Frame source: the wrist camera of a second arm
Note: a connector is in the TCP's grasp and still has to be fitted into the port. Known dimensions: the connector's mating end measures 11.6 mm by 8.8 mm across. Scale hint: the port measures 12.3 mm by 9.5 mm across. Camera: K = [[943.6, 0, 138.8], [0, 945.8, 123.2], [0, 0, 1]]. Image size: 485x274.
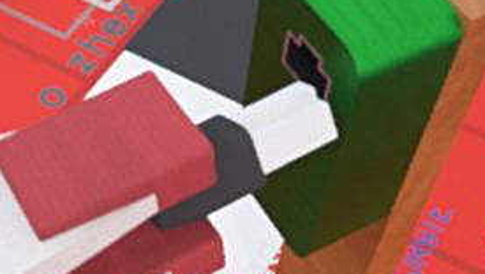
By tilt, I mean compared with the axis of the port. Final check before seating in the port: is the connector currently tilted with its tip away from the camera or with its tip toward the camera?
It is tilted with its tip 5° toward the camera.
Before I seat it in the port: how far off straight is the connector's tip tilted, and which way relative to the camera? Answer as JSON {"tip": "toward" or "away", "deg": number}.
{"tip": "toward", "deg": 5}
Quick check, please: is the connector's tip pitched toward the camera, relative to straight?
Yes
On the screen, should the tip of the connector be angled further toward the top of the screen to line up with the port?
No
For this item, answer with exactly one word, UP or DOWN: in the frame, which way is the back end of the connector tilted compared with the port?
DOWN
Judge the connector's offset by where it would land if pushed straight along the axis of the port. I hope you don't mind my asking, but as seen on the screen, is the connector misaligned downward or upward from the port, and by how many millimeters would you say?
Downward, 7.5 mm
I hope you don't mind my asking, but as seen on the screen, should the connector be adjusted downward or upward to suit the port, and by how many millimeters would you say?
Upward, 7.5 mm
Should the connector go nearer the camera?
No
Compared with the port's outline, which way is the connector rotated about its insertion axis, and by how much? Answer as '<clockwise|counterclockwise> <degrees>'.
counterclockwise 36
